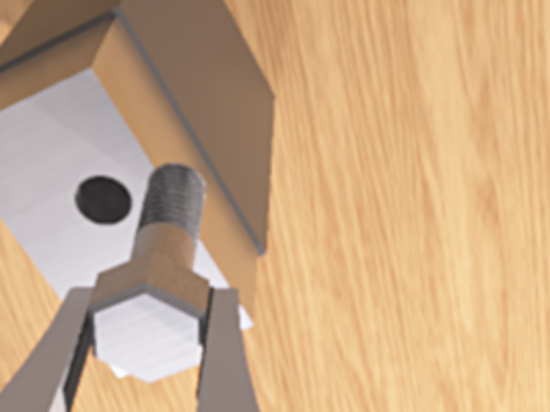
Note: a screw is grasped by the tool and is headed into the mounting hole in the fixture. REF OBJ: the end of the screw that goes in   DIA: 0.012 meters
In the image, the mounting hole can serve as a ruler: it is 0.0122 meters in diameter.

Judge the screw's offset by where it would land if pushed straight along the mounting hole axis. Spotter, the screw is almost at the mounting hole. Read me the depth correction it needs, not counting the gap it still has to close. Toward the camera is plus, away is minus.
-10.6 mm
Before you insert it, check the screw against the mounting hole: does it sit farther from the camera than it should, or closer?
Closer
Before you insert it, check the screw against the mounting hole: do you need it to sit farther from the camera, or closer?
Farther
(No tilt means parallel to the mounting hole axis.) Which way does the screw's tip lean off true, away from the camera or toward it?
Toward
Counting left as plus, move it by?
13.3 mm
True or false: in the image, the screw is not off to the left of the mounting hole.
True
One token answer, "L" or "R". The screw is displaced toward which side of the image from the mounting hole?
R
